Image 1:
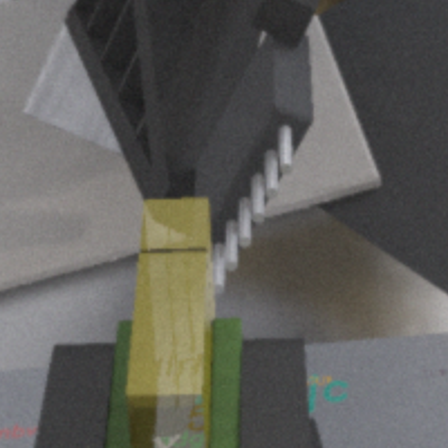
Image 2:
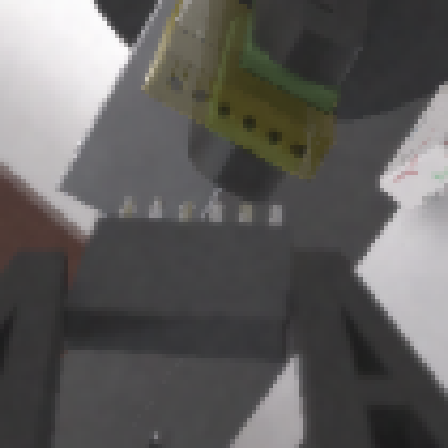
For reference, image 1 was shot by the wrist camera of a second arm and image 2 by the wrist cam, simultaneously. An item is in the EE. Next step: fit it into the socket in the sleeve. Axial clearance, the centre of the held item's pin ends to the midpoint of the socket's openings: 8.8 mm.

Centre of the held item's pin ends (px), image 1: [251, 230]
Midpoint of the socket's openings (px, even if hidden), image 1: [182, 293]
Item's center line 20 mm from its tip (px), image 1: [251, 107]
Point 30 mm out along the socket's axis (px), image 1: [192, 101]
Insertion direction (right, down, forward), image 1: [-0.03, 0.46, -0.89]
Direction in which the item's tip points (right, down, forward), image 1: [-0.03, 0.46, -0.89]
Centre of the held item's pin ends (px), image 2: [202, 206]
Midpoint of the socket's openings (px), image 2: [237, 118]
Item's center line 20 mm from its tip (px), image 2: [176, 325]
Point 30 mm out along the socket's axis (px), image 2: [206, 276]
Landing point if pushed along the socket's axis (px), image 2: [211, 165]
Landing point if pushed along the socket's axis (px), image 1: [251, 293]
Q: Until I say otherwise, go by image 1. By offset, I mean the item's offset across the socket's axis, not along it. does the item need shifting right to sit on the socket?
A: no
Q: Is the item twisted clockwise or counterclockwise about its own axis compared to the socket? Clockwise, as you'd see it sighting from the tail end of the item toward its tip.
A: Counterclockwise
